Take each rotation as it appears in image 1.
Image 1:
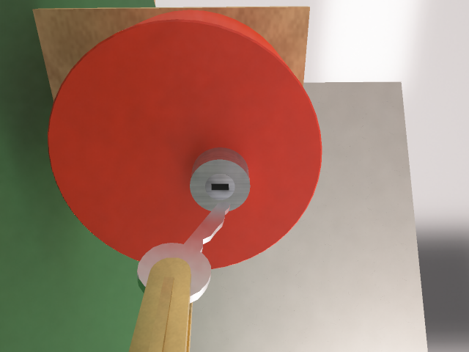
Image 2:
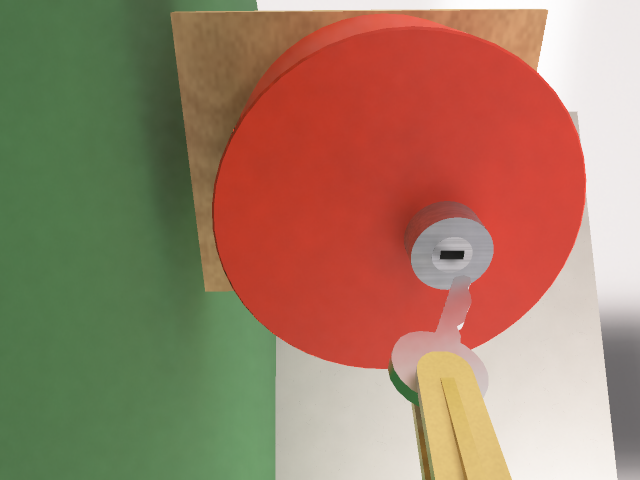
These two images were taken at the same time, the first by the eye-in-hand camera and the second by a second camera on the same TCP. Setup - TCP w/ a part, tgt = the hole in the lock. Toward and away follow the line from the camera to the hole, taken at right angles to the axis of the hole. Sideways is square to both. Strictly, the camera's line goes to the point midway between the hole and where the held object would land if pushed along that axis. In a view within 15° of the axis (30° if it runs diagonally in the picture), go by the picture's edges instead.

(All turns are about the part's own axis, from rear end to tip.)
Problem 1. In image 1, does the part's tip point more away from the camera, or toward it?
away

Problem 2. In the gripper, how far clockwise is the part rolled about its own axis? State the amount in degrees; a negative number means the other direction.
7.8
